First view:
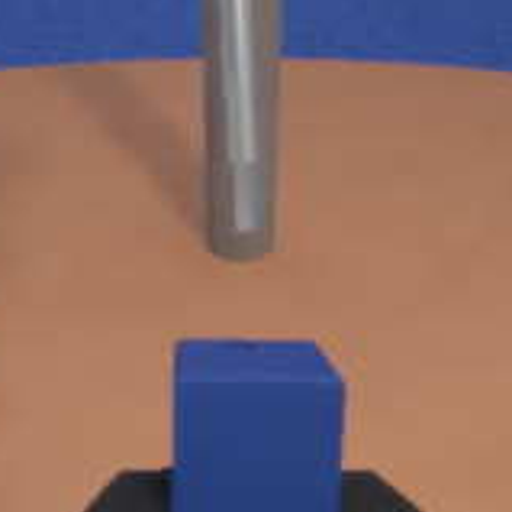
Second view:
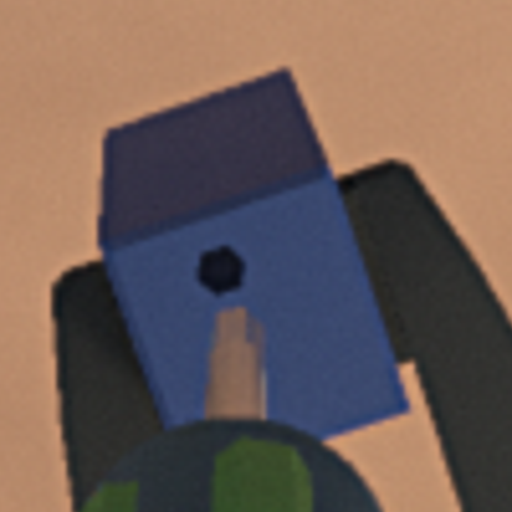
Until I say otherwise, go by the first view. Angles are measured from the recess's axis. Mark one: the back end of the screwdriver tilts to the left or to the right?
left
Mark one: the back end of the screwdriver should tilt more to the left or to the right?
right
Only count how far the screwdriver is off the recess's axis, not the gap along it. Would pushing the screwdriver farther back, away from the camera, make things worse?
No
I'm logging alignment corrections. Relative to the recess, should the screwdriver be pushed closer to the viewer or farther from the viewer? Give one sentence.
It should be pushed farther from the viewer.
